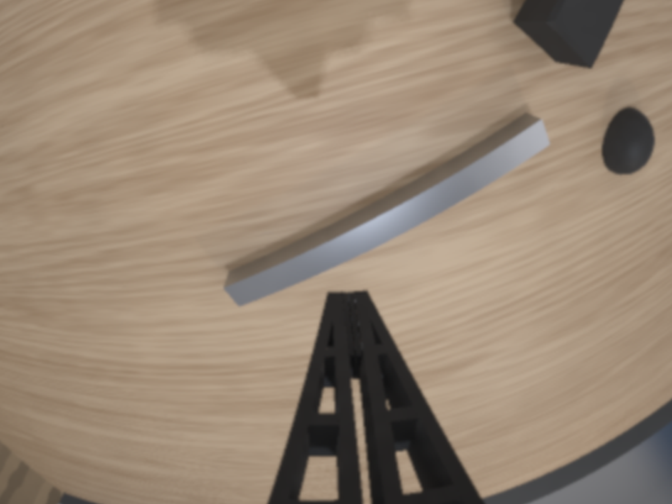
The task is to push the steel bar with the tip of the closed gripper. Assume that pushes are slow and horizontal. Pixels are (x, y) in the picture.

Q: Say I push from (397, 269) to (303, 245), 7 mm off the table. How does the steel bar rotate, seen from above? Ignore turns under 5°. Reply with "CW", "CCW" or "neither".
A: CW
